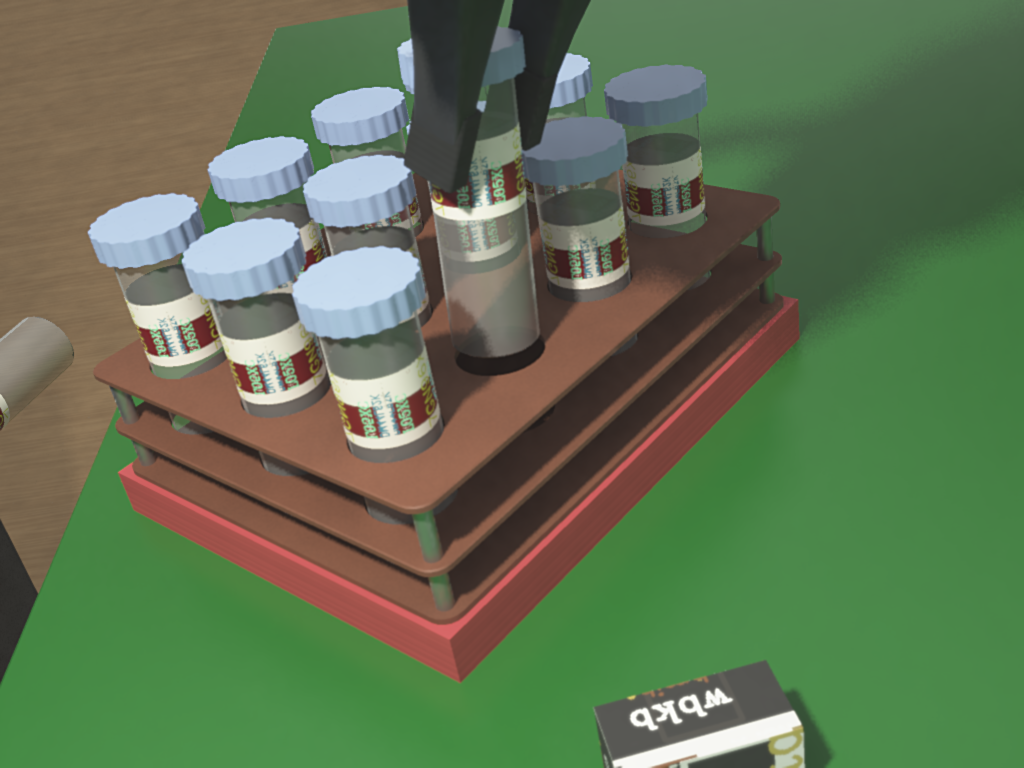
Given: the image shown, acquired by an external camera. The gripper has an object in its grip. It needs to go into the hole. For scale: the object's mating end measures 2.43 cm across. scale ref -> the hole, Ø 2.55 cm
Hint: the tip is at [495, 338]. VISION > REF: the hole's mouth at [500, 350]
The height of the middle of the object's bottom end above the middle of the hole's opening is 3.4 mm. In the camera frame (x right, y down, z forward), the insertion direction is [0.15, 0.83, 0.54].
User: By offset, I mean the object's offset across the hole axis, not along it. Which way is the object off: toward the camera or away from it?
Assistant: Away from the camera, 1 mm.
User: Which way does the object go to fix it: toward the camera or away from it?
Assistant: Toward the camera, 1 mm.
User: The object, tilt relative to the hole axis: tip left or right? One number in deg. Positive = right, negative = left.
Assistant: -3.4
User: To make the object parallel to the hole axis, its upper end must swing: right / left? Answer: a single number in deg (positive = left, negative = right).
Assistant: +3.4
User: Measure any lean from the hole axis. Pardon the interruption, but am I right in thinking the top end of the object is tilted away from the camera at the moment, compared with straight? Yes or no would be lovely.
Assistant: Yes
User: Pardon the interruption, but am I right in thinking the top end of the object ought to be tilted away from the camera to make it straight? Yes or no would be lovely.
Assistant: No
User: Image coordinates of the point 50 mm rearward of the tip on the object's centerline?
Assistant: [474, 165]
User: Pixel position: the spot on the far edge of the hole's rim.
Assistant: [495, 327]
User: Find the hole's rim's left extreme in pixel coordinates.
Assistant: [454, 359]
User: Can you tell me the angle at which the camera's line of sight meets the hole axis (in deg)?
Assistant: 58.8°
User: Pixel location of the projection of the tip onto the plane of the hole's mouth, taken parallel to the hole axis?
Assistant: [497, 348]
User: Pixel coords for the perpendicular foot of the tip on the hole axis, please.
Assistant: [498, 340]
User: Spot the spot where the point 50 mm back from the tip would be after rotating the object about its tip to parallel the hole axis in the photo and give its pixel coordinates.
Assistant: [464, 171]
